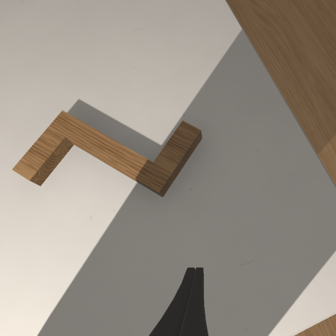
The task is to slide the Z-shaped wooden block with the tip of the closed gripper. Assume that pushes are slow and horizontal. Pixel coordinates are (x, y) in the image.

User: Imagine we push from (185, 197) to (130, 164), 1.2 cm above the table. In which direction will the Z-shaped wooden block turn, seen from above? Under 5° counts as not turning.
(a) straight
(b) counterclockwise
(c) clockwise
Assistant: a
